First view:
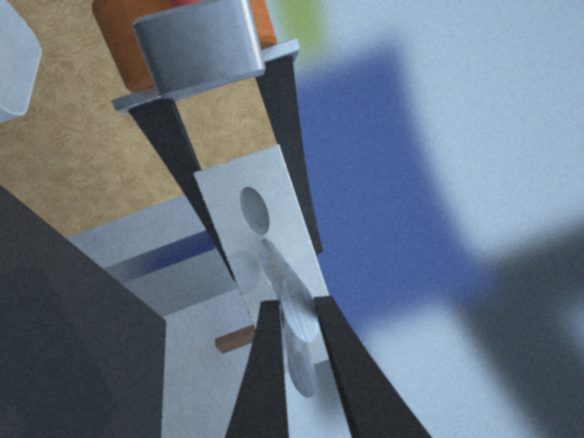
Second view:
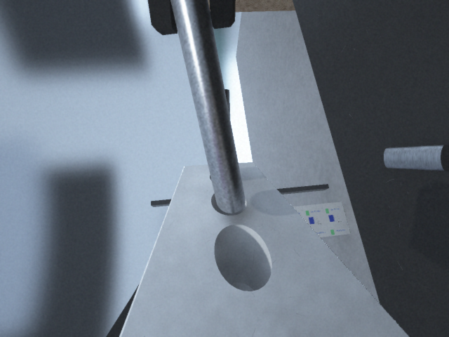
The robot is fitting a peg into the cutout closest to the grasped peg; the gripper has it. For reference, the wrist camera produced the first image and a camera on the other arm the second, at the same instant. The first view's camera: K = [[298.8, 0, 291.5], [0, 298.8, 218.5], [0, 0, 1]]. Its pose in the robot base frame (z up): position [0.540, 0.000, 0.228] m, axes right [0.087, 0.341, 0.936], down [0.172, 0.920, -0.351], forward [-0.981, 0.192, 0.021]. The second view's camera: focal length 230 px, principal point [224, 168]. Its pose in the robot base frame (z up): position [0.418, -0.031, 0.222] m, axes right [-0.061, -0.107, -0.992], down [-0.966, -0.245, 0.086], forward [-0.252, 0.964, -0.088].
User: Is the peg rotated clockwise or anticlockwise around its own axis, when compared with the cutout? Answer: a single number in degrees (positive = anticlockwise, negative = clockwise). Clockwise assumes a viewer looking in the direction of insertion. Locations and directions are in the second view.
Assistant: 0.4
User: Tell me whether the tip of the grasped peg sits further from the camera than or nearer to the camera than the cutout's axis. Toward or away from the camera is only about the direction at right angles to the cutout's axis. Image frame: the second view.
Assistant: Nearer
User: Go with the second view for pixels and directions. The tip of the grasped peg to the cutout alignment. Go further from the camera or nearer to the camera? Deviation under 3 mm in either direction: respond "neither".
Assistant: Further
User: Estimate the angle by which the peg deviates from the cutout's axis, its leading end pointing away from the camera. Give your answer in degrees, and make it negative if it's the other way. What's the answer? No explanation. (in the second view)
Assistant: 1.2
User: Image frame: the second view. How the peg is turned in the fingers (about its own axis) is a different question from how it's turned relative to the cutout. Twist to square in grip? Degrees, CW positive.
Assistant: +16.3°
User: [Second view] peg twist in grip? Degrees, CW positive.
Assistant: -16.3°
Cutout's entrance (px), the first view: [275, 268]
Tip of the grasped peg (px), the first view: [270, 259]
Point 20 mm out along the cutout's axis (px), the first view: [275, 283]
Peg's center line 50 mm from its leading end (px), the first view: [290, 292]
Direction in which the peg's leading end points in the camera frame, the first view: [-0.21, -0.12, 0.97]
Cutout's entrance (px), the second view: [228, 200]
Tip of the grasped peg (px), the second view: [230, 198]
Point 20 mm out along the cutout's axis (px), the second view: [226, 150]
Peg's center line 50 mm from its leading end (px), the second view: [199, 49]
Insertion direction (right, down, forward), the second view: [0.04, 0.97, 0.25]
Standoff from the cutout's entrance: 3.7 mm
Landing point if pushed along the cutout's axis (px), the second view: [230, 207]
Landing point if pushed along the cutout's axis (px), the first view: [270, 256]
